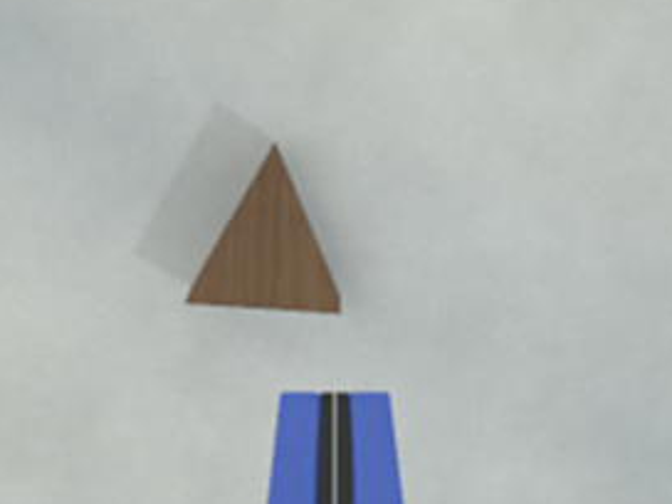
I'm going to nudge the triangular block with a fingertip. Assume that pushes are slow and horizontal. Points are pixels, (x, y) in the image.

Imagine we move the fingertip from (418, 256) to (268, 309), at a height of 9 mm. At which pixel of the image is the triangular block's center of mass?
(267, 250)

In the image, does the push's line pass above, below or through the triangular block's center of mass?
Below it

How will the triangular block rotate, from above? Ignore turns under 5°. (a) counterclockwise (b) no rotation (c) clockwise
c
